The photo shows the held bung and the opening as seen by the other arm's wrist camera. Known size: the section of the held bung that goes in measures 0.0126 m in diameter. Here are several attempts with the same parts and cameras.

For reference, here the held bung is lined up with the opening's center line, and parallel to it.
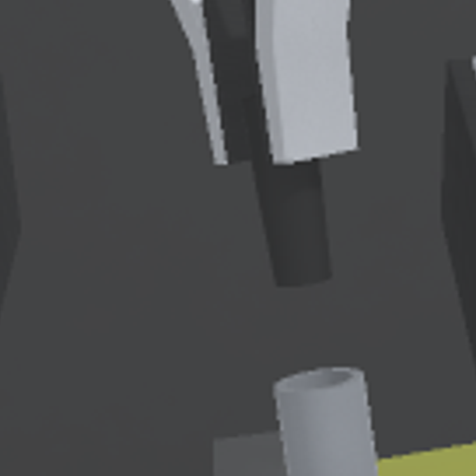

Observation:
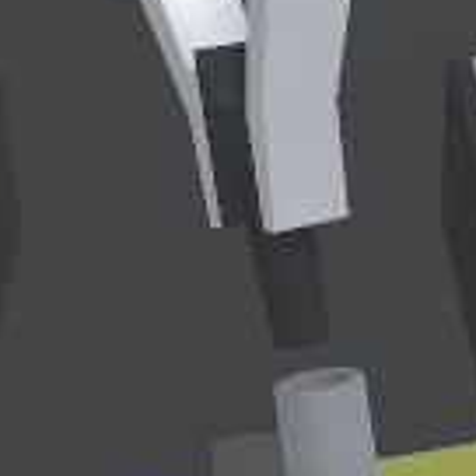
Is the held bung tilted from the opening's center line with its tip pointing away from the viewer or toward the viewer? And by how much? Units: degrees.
4° toward
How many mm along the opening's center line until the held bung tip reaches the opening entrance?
7.2 mm

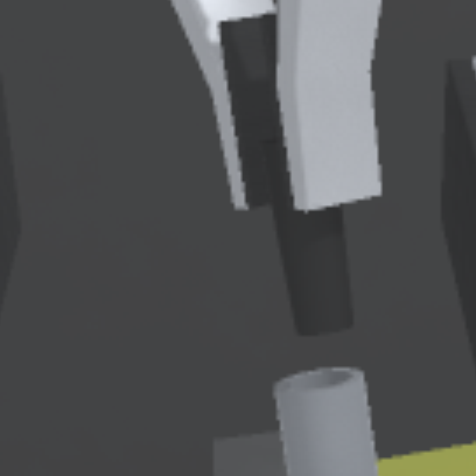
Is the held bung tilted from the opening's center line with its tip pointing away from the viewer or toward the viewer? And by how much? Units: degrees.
0°
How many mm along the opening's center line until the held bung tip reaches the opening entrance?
11.4 mm

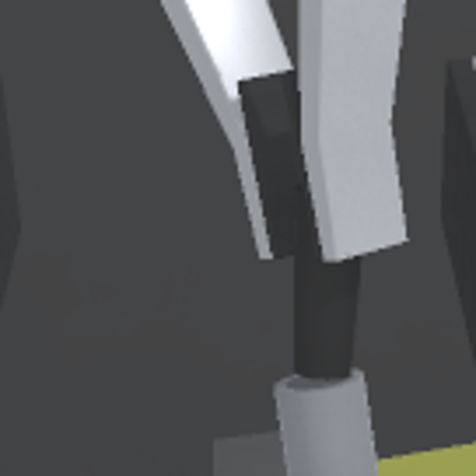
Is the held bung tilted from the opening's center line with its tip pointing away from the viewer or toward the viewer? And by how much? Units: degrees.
5° away
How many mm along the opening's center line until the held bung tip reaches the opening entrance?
1.3 mm

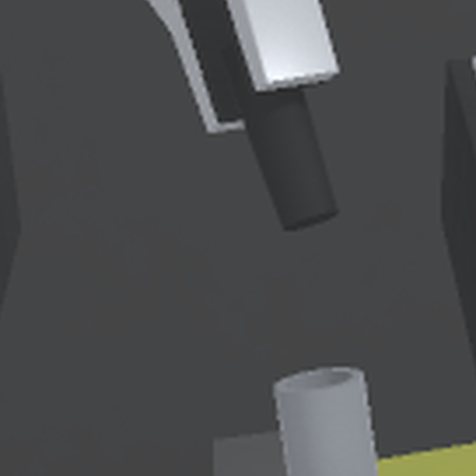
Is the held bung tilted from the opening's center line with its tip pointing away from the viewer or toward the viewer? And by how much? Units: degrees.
17° toward
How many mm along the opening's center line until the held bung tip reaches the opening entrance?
31.0 mm

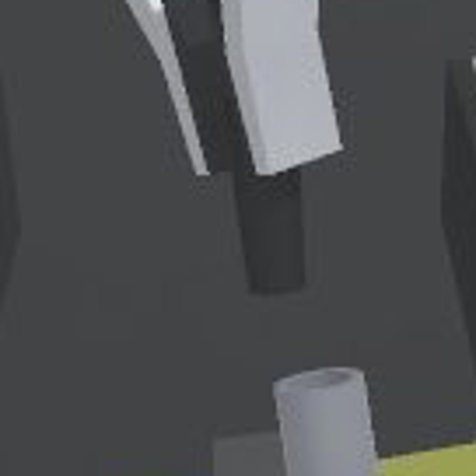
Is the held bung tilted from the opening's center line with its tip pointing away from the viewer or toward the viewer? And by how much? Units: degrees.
5° away
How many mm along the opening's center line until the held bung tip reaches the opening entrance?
19.5 mm

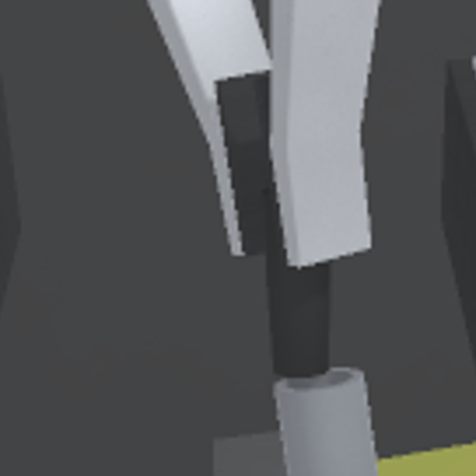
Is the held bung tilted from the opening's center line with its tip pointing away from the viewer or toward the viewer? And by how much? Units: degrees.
5° away
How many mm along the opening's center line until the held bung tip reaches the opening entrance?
1.0 mm

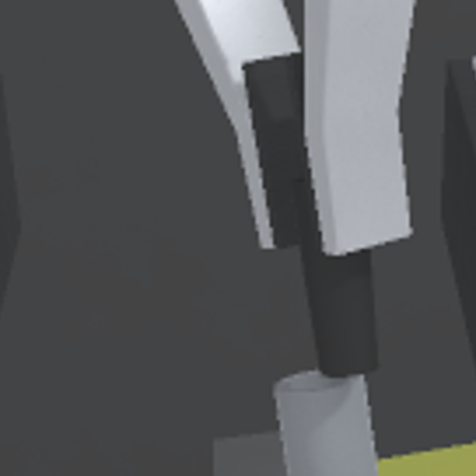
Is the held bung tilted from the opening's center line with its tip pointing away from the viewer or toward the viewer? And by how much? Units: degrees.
1° toward
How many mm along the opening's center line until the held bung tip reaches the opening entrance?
3.7 mm
